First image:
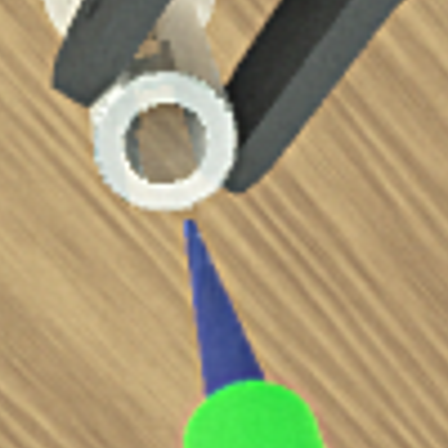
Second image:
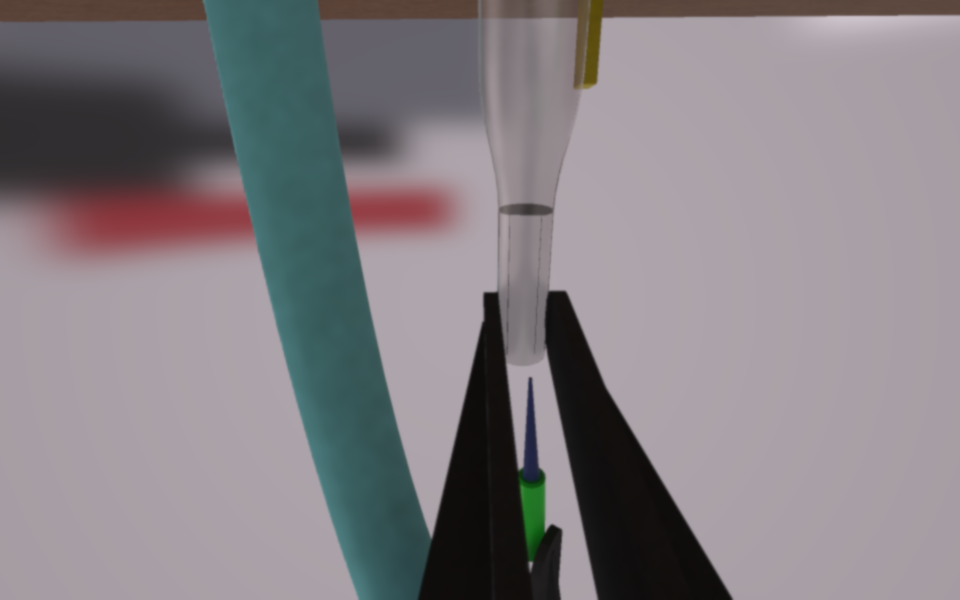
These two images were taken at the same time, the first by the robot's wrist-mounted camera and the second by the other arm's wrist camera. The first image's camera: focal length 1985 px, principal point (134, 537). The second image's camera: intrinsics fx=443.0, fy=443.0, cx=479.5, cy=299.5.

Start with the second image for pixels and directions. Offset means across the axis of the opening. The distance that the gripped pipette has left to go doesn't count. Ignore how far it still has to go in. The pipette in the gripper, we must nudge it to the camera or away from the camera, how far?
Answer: To the camera, 4 mm.

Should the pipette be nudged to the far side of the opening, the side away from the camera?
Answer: No

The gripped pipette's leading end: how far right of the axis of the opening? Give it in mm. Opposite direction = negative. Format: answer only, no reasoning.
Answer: 3

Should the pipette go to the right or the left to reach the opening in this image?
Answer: The left

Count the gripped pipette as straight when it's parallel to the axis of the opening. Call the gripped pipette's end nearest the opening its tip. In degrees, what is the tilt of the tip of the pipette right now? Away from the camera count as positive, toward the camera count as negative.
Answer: -2°

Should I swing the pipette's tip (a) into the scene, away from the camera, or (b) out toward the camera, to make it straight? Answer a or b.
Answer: a

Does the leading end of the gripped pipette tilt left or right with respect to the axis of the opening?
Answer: Left

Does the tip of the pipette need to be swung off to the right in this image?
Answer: Yes.

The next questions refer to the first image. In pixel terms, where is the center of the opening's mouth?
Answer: (165, 144)

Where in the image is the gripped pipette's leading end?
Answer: (189, 225)

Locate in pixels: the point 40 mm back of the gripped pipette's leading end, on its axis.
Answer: (242, 412)

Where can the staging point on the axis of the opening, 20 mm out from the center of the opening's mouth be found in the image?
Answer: (179, 209)

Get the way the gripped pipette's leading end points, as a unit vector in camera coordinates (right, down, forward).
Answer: [-0.08, -0.52, 0.85]

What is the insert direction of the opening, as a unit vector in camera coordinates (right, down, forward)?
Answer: [-0.05, -0.48, 0.87]

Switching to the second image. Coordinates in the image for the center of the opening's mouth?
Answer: (520, 353)

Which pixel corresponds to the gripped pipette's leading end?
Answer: (530, 378)

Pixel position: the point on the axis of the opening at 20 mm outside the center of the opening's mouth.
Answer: (518, 405)

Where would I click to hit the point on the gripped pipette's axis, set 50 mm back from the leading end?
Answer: (531, 485)

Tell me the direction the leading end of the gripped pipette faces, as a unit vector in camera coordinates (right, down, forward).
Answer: [-0.06, -0.89, -0.45]

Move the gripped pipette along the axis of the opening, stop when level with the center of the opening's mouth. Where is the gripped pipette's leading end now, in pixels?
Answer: (531, 348)

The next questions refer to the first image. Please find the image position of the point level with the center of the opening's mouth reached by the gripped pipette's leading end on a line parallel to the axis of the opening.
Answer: (181, 187)

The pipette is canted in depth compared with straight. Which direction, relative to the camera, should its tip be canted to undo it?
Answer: Away from the camera

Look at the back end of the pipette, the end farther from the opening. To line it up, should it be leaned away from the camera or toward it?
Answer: Toward it

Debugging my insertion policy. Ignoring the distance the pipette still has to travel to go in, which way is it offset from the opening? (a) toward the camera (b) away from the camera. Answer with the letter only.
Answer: b

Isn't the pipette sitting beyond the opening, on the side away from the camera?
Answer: Yes
